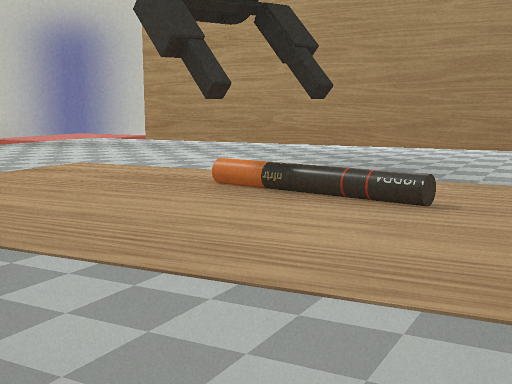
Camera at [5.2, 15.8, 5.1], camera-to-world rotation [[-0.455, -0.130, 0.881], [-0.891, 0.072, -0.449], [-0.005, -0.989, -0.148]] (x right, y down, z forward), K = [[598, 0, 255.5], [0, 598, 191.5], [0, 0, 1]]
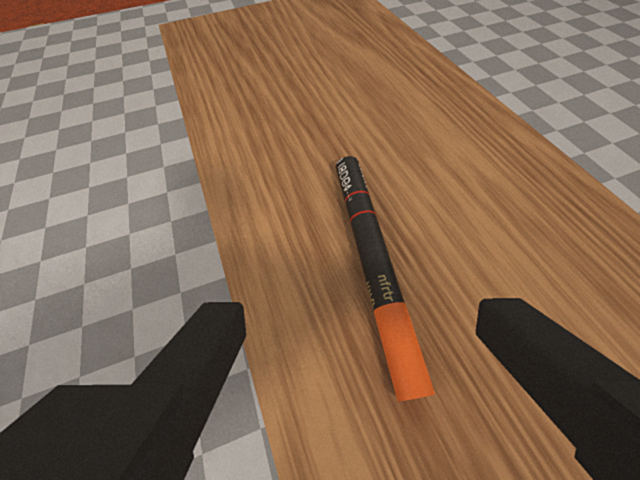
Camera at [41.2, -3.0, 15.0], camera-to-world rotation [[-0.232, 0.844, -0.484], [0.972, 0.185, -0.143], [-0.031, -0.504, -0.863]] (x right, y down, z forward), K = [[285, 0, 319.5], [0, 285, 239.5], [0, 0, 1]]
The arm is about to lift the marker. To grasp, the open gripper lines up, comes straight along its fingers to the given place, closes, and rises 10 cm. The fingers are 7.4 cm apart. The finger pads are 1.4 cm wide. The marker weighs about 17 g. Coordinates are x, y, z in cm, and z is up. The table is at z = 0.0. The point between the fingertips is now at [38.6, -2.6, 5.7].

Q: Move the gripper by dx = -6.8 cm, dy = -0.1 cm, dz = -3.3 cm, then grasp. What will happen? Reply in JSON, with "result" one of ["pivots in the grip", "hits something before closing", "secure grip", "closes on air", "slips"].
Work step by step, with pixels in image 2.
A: Open fingertips: [304, 213] and [442, 210]
Their height above the table: 2.4 cm
Way in: clear.
Between the pads: nothing. They close 0.4 cm short of it.
Answer: {"result": "closes on air"}

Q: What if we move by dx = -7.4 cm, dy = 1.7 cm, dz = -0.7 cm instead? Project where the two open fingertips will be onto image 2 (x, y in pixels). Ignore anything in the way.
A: [341, 176] and [504, 172]

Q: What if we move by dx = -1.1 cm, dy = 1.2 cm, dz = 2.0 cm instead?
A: [281, 272] and [552, 268]

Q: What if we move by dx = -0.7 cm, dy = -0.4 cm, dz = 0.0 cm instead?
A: [242, 297] and [462, 294]
